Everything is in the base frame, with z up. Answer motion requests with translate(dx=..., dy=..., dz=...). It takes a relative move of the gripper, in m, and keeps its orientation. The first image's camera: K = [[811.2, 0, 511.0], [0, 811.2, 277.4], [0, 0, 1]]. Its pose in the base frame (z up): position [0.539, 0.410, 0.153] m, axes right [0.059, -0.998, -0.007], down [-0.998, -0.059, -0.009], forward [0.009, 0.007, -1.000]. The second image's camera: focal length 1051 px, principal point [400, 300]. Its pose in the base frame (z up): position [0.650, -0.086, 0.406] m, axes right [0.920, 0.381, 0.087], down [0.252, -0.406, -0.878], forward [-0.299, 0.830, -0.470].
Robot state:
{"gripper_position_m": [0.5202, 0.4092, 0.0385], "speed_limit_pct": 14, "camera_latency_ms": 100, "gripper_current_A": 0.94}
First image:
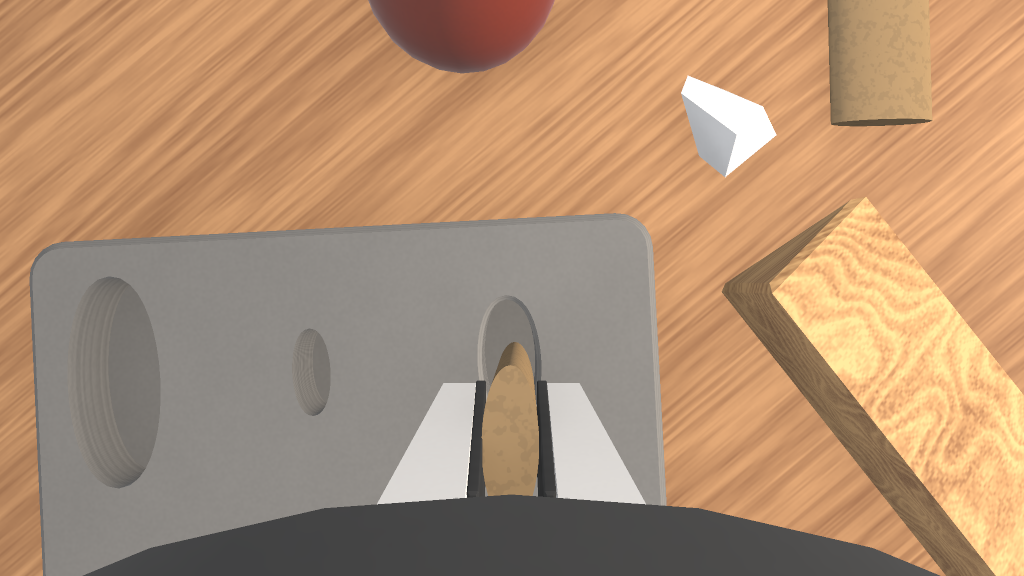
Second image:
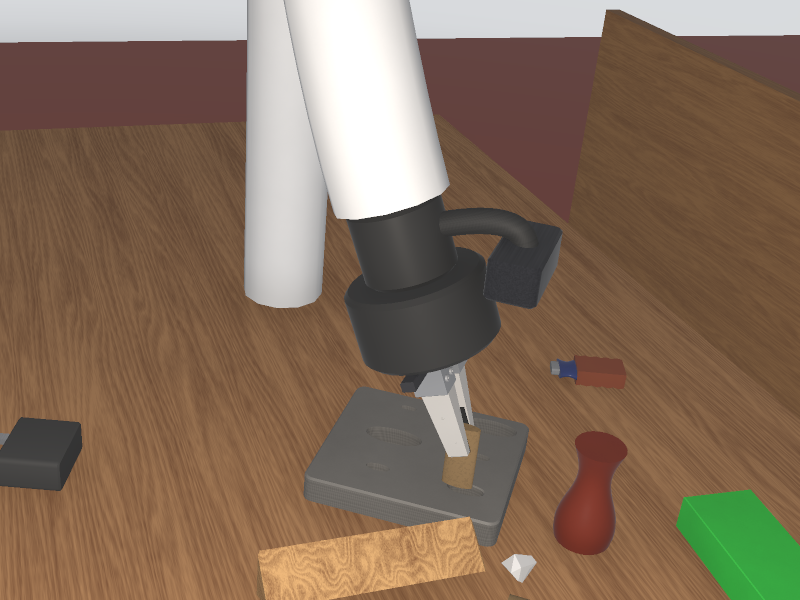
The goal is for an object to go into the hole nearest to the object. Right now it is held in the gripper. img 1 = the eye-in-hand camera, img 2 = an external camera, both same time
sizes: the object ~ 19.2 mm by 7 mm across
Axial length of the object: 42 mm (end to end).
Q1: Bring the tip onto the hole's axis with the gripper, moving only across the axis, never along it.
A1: translate(dx=0.0058, dy=0.0013, dz=0.0000)
